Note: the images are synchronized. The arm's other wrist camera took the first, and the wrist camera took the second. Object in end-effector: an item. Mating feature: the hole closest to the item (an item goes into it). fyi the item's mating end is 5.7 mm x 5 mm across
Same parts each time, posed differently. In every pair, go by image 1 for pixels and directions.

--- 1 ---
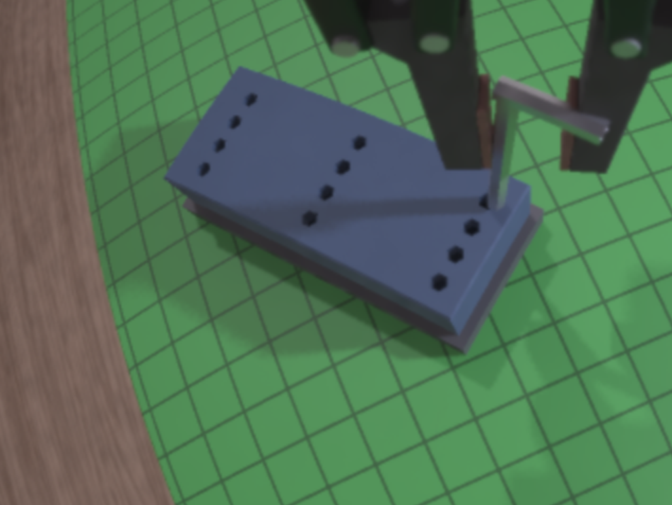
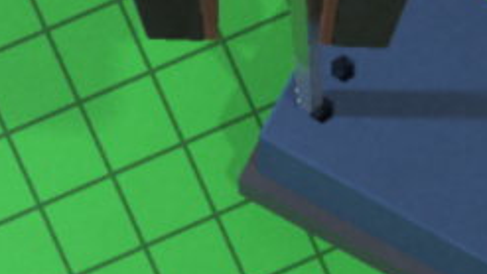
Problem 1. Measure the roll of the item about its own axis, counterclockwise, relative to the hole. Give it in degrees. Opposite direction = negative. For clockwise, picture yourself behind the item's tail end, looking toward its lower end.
4
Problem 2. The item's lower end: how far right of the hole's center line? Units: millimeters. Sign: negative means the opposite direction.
2

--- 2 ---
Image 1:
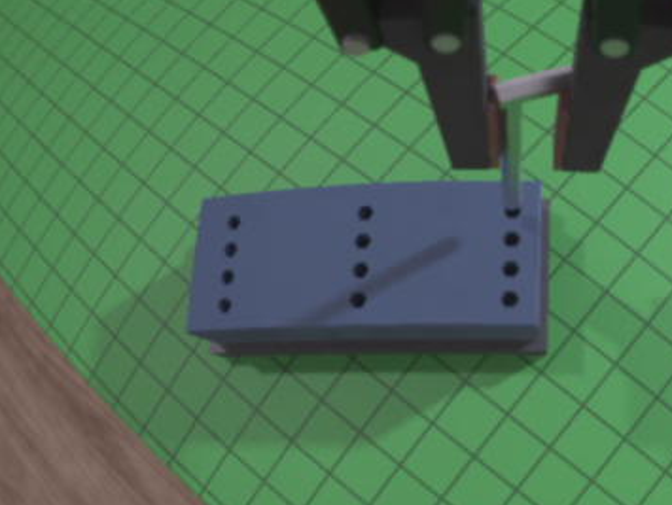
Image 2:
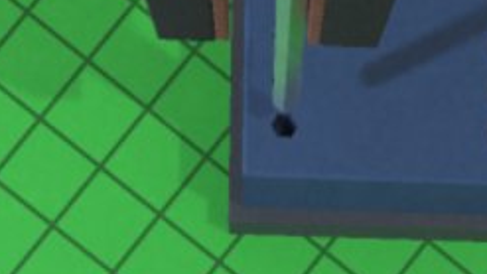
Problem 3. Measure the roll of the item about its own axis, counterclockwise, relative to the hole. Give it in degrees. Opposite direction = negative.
20
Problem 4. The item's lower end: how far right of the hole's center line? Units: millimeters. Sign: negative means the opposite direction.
0

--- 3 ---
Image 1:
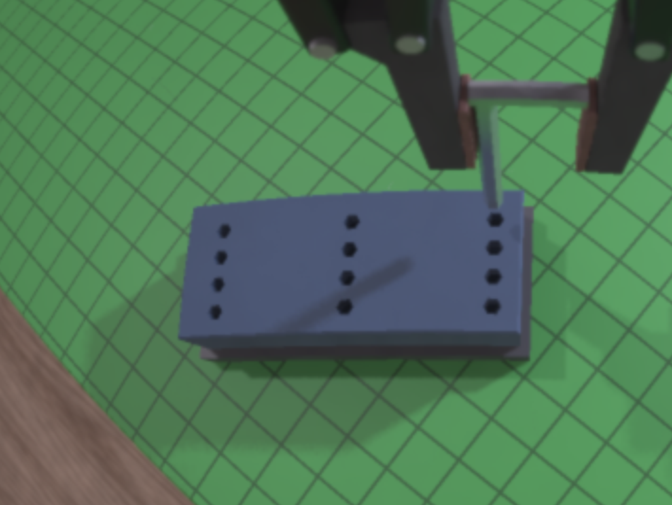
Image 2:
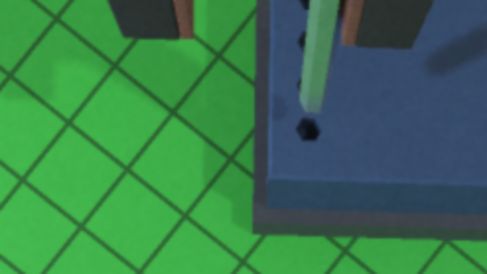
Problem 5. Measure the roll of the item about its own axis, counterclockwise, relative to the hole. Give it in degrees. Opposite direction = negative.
0
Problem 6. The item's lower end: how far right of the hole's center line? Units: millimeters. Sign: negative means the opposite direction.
0

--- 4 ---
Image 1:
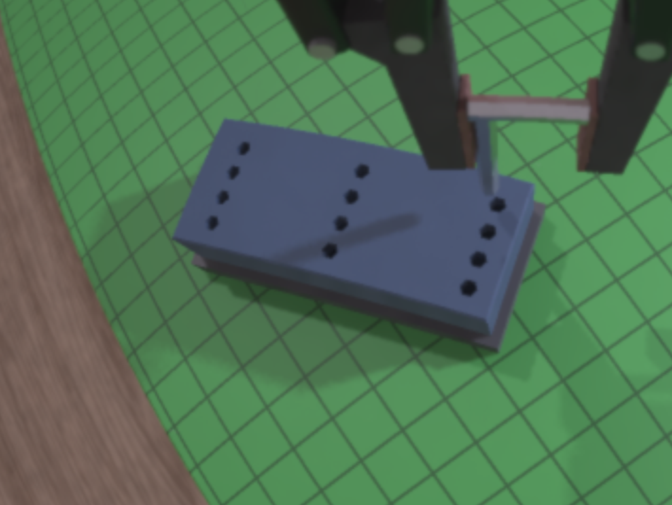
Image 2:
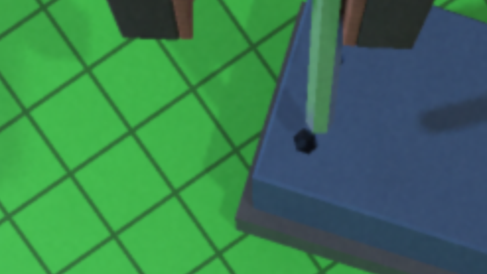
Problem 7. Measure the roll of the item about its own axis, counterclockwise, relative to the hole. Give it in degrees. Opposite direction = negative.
16
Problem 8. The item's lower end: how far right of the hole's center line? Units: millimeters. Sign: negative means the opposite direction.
-2

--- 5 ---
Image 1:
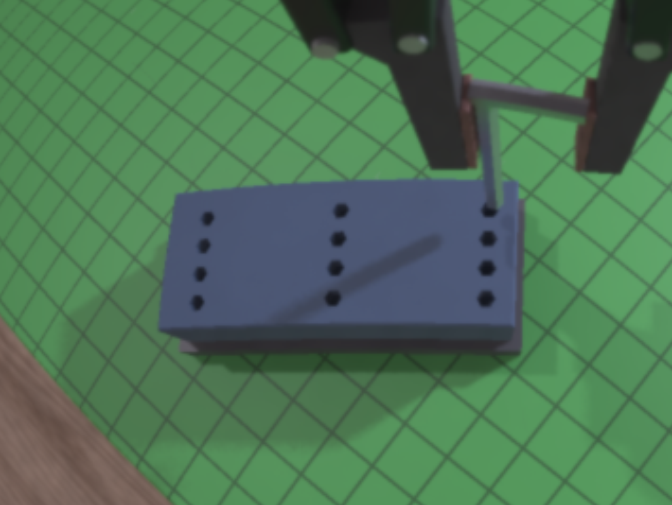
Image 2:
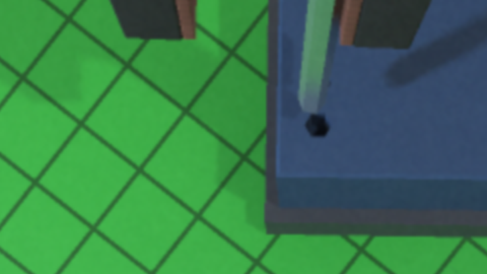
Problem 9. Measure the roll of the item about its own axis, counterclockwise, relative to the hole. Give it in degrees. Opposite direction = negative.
-11
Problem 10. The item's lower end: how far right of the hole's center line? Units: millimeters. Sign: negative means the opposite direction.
1
